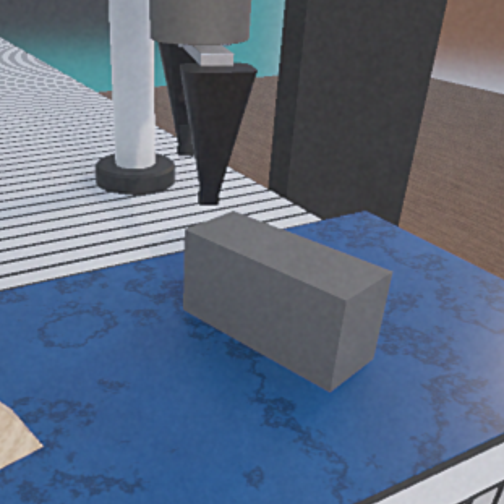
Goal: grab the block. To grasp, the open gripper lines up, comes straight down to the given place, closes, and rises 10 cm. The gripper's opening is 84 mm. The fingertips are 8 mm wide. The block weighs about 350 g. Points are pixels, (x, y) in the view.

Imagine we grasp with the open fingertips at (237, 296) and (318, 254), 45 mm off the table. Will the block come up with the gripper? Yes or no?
Yes
